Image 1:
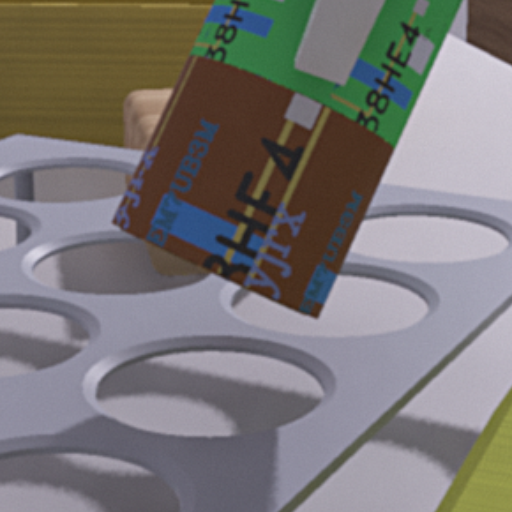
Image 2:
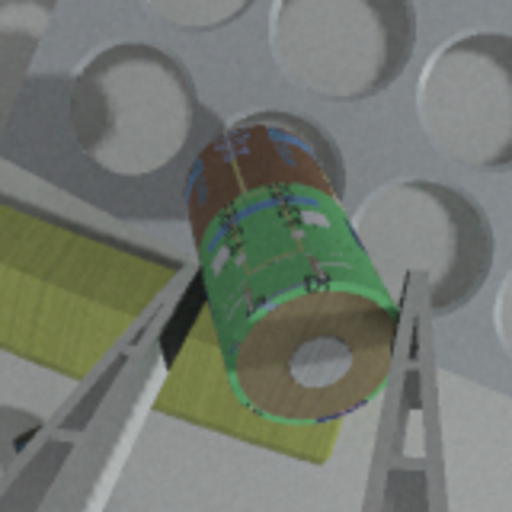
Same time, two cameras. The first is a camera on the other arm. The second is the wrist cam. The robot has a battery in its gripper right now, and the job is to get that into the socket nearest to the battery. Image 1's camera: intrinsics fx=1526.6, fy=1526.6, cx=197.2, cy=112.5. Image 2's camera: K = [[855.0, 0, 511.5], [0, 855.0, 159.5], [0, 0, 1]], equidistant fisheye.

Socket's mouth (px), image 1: [209, 381]
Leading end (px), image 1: [213, 272]
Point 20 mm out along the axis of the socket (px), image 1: [207, 253]
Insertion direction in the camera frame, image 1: [0.01, 0.97, 0.23]
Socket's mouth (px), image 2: [271, 178]
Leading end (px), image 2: [253, 188]
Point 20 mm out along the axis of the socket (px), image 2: [259, 186]
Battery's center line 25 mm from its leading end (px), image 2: [275, 247]
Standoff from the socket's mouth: 18 mm
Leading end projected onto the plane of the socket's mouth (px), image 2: [264, 181]
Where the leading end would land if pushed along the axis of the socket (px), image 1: [214, 386]
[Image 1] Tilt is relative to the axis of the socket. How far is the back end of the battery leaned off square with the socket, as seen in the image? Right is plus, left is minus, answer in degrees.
26°
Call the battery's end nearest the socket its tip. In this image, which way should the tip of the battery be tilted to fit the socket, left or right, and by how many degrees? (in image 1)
Right, 26 degrees
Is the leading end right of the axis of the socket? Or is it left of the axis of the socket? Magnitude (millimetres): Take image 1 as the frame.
1 mm right
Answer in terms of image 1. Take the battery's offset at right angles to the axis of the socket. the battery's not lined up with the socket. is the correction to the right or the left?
to the left
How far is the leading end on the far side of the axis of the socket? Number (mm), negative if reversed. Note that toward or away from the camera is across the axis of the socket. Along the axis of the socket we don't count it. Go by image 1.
-2
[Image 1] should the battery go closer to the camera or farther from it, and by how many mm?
farther from the camera, 2 mm
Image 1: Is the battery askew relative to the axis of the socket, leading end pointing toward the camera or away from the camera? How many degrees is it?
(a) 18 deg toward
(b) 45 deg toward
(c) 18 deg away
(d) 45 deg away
a
